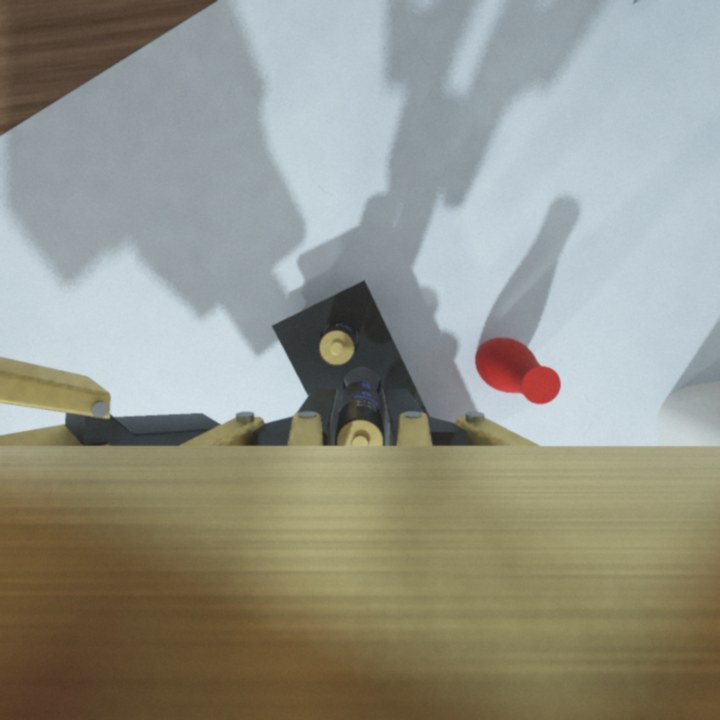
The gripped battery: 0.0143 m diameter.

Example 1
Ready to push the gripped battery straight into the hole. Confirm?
Yes. It's lined up and straight, so push it straight in.
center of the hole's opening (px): (361, 385)
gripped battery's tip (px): (360, 398)
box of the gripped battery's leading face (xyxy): [341, 380, 378, 416]
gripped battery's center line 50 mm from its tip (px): (360, 442)
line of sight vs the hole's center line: 13°
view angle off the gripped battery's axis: 14°
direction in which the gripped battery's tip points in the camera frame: [0.00, -0.16, 0.99]
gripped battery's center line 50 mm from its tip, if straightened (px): (359, 442)
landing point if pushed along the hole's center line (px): (360, 386)
